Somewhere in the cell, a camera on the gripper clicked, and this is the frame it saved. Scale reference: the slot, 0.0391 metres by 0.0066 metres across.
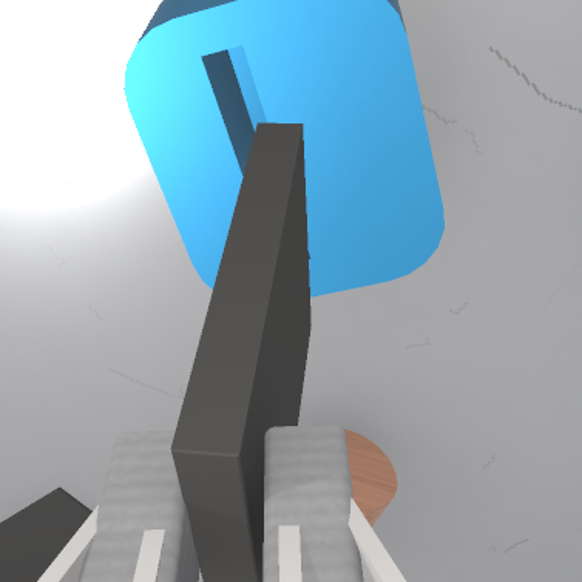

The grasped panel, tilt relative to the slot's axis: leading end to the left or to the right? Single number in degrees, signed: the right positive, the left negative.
4
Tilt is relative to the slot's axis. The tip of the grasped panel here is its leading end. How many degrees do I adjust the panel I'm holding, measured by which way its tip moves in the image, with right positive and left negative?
-4°
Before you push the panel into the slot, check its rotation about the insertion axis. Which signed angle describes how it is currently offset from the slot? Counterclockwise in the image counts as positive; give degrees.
-14°
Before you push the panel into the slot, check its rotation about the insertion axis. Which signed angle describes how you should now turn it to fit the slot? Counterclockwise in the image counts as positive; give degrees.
+14°
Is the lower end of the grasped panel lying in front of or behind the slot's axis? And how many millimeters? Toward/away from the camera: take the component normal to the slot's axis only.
Behind, 3.1 mm
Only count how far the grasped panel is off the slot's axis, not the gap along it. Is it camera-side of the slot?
No.
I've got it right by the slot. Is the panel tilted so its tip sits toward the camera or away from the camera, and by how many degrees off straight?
Tip toward the camera, 10°
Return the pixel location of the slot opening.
(259, 164)
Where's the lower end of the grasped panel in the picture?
(287, 233)
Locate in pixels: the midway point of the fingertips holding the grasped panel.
(233, 479)
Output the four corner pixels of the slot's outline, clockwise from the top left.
(200, 56), (242, 45), (311, 258), (274, 266)
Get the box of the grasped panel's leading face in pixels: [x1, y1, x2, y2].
[257, 121, 311, 323]
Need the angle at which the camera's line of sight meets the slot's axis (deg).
27 degrees
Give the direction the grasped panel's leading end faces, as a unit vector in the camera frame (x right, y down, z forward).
[0.14, -0.67, 0.73]
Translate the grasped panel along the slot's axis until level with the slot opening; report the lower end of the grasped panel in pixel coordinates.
(290, 185)
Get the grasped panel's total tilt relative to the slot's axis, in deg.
10 degrees
